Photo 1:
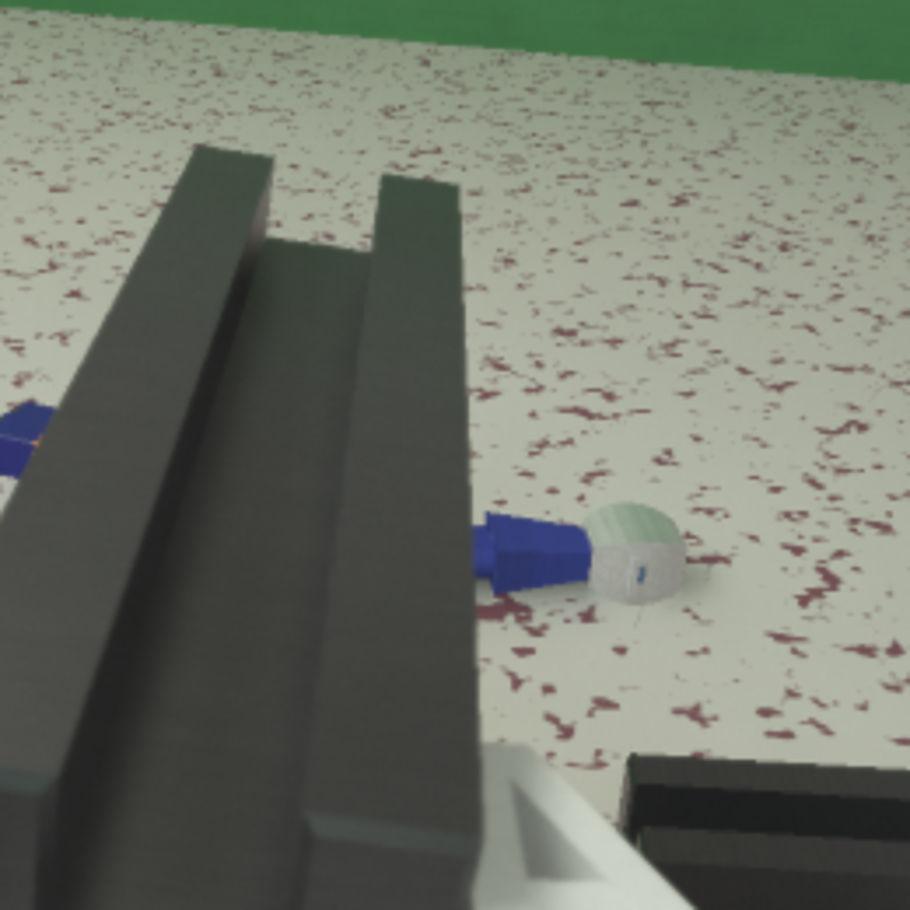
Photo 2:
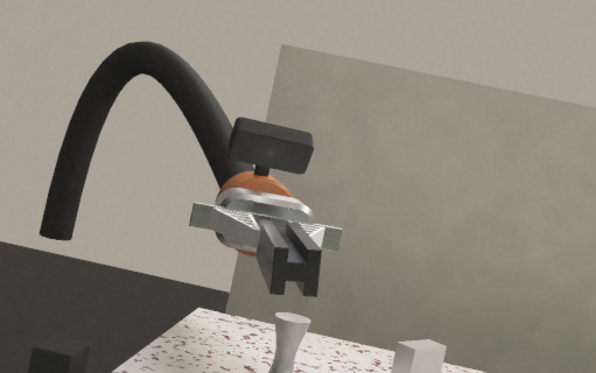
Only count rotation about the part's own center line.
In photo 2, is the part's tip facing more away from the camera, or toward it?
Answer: Toward

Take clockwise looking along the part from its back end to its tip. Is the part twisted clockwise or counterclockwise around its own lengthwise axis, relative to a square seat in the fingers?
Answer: Clockwise

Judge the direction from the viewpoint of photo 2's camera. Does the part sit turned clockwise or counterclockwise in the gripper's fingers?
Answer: Counterclockwise

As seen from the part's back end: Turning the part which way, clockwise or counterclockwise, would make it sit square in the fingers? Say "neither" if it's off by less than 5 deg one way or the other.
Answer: Counterclockwise
